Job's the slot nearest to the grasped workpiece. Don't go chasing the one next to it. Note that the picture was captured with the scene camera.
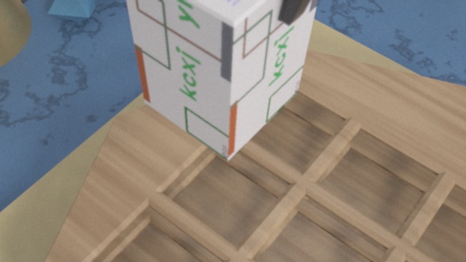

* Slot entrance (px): (226, 186)
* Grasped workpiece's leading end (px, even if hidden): (220, 98)
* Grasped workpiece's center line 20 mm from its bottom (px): (221, 58)
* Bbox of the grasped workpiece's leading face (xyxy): [147, 45, 294, 159]
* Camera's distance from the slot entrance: 21.9 cm
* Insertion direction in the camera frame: [-0.03, 0.51, 0.86]
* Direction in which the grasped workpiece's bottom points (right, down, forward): [0.04, 0.49, 0.87]
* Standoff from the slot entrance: 45 mm
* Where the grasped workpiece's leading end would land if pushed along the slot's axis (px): (212, 168)
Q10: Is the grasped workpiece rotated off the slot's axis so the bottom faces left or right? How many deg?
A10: 3.8 degrees right
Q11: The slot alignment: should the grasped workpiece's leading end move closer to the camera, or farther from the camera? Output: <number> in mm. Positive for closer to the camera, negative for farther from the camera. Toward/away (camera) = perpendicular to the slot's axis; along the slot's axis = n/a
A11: 8
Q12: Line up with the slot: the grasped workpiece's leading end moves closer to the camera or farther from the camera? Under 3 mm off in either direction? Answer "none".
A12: Closer
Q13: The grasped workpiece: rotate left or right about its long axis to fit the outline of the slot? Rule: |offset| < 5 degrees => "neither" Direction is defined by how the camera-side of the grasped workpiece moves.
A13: neither
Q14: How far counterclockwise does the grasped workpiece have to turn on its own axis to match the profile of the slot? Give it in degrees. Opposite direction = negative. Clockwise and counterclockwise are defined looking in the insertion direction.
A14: 2.7
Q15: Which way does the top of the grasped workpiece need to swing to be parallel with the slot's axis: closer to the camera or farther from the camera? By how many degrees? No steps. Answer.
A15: 1.8 degrees farther
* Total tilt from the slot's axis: 4.2 degrees
